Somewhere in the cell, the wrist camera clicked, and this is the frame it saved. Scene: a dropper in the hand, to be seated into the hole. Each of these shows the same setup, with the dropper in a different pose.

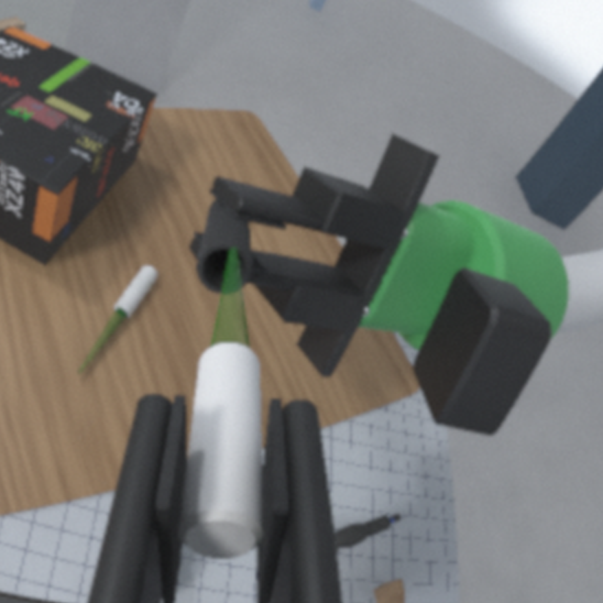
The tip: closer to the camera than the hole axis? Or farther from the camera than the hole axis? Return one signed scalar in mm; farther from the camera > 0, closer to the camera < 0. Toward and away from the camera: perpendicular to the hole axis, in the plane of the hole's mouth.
-5.9
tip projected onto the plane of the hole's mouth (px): [233, 249]

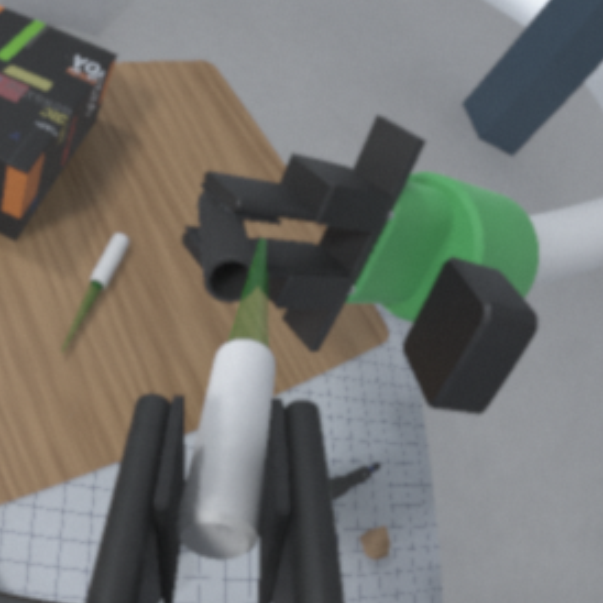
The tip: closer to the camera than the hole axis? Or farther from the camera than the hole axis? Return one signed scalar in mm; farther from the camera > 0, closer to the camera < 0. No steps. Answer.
-9.7
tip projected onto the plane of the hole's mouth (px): [262, 239]

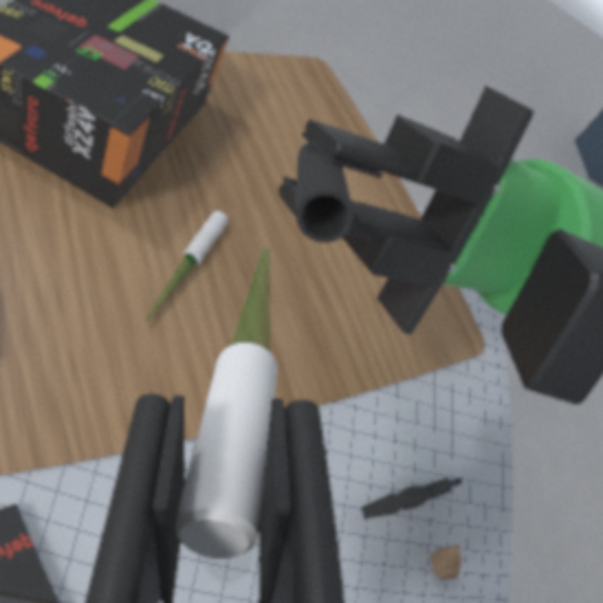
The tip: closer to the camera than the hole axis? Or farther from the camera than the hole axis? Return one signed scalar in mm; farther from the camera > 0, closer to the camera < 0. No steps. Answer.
9.9
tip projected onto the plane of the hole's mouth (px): [266, 249]

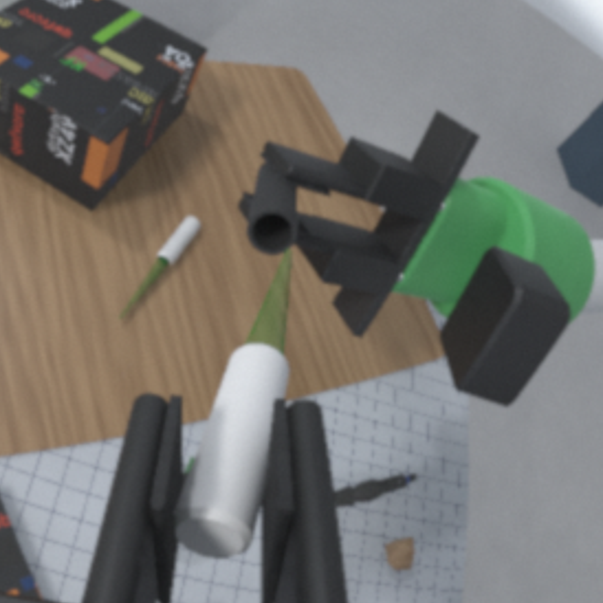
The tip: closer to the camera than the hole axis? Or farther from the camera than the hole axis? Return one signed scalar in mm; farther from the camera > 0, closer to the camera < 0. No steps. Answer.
-1.3
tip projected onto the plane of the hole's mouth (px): [289, 228]

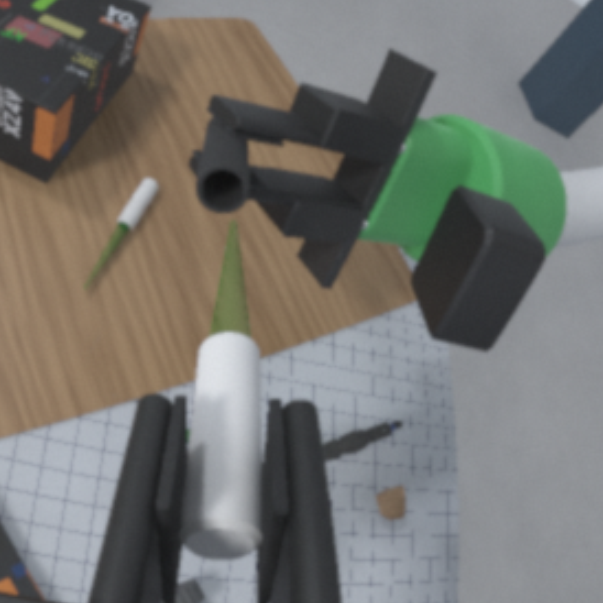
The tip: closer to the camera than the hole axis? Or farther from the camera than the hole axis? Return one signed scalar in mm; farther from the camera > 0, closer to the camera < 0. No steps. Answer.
3.9
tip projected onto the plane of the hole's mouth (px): [234, 203]

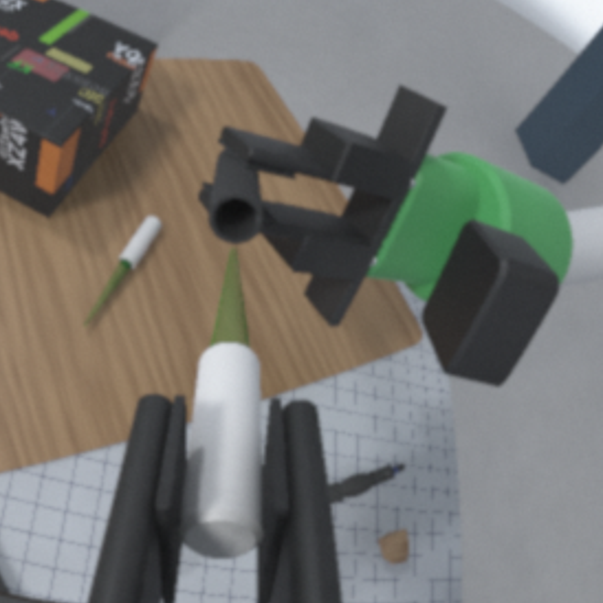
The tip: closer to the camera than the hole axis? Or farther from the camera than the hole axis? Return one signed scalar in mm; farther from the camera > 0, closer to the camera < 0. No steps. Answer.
6.4
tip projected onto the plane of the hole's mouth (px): [233, 241]

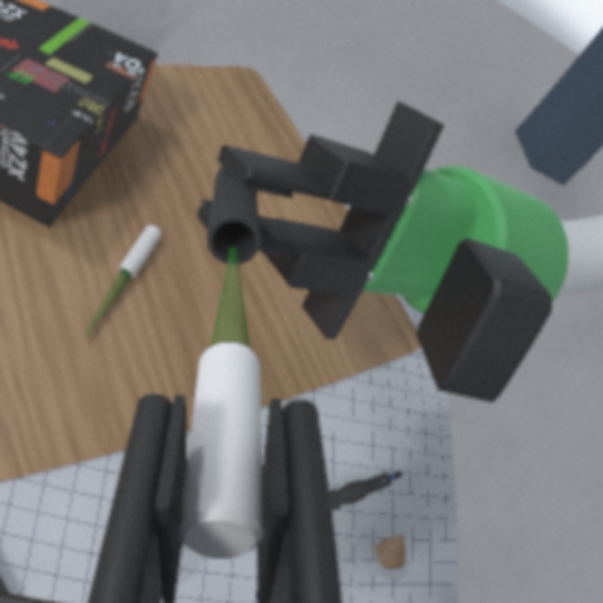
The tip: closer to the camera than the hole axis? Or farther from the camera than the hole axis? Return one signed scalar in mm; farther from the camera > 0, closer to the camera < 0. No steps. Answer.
0.0
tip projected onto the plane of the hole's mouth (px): [233, 241]

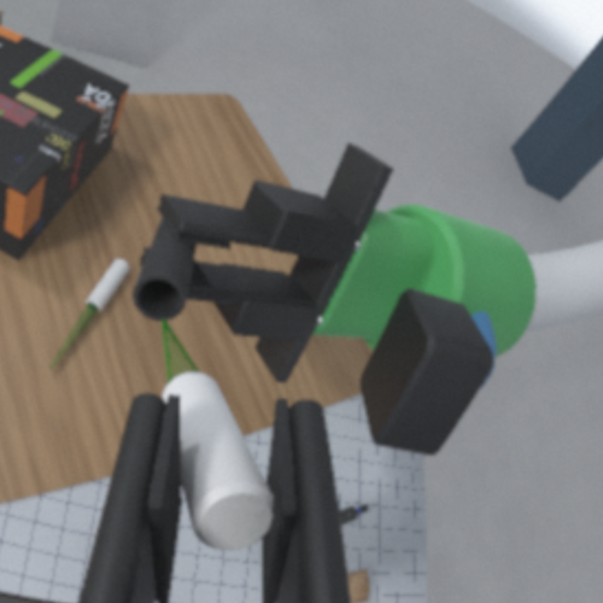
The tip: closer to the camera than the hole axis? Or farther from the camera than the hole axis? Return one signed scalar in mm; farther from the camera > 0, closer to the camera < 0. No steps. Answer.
4.7
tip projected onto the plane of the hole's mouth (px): [165, 315]
